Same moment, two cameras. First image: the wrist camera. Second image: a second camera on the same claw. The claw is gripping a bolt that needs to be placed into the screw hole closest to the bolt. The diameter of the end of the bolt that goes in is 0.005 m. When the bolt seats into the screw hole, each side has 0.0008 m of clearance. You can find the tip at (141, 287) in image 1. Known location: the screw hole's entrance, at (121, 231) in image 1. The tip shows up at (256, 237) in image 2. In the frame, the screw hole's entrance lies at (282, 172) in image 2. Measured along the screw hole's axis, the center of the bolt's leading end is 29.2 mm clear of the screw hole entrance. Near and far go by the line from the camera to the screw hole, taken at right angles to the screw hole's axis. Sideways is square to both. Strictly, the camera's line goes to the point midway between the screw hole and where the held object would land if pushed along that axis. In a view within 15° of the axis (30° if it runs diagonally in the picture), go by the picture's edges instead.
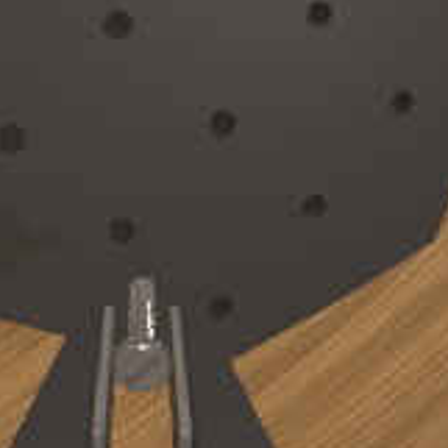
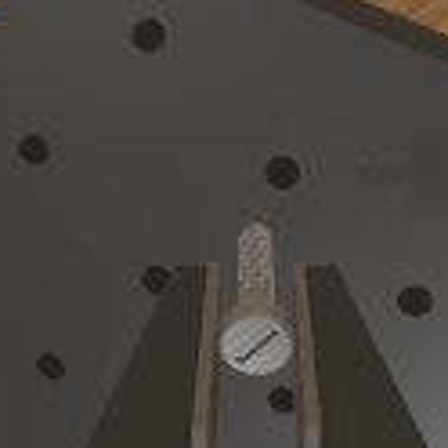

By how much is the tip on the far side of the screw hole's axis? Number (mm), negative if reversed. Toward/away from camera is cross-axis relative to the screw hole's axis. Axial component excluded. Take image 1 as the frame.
-0.9
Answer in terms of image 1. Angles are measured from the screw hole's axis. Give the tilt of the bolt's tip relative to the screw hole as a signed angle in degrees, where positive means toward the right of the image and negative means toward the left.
+11°
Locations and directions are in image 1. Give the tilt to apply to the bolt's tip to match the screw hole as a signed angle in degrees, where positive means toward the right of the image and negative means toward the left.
-11°
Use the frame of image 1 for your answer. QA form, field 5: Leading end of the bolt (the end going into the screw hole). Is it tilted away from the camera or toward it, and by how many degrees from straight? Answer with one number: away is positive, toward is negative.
7°
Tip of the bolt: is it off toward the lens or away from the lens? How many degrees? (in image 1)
Away from the lens, 7°
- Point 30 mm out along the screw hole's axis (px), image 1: (153, 288)
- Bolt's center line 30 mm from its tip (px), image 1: (141, 364)
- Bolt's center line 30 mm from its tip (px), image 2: (256, 338)
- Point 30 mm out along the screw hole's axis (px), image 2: (241, 238)
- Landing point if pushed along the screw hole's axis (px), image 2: (294, 173)
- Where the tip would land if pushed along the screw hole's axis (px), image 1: (112, 232)
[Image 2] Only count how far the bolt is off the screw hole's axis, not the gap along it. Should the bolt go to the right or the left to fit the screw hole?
It should go to the left.
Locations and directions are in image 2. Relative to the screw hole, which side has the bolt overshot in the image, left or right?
Right
